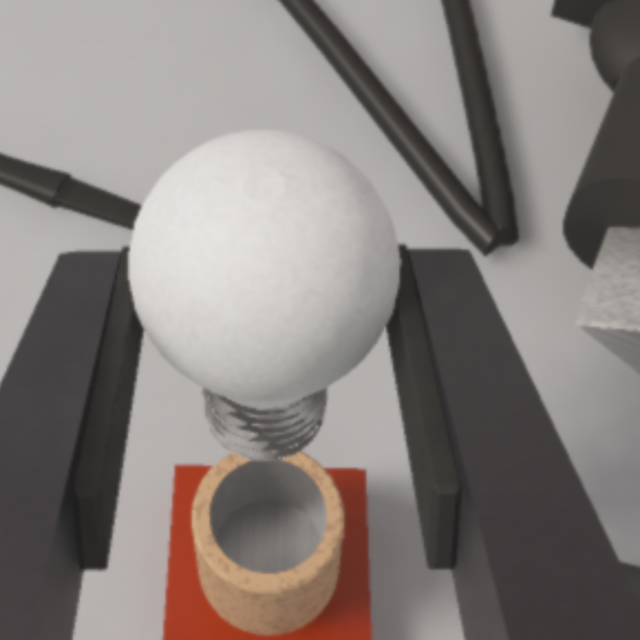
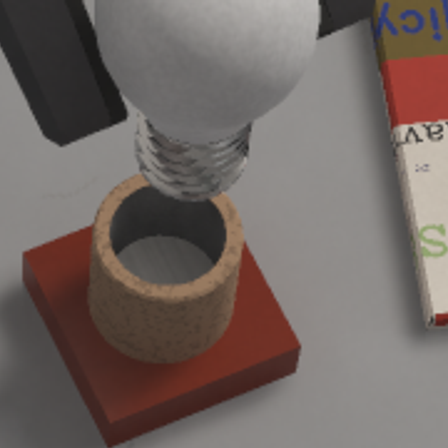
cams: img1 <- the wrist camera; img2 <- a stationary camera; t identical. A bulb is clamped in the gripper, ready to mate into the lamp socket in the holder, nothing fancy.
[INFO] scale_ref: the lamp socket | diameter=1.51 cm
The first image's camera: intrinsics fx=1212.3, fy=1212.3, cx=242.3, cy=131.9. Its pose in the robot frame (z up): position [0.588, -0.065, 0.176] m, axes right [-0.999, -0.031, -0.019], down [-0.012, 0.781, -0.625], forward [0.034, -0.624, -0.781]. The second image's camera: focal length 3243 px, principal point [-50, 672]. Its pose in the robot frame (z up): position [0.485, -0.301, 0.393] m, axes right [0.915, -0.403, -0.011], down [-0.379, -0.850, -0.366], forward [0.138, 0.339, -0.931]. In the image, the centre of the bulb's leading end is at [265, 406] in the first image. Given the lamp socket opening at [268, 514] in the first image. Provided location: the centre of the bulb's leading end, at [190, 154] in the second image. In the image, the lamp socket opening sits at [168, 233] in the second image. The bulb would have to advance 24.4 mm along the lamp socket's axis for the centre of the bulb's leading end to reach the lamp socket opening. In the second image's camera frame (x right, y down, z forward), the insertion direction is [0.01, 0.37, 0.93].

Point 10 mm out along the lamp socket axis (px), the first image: [267, 482]
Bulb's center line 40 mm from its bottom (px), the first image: [263, 201]
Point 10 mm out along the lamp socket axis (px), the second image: [172, 194]
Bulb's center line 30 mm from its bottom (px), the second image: [206, 16]
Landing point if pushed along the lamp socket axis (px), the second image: [179, 251]
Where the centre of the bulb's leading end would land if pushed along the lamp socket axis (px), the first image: [266, 491]
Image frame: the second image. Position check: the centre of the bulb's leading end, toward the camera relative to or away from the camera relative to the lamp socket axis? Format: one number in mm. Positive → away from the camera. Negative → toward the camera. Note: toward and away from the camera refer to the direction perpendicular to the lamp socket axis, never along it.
-2.5
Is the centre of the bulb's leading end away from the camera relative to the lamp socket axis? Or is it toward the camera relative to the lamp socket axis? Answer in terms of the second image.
Toward
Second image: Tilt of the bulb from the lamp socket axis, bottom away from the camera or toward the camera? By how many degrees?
0°
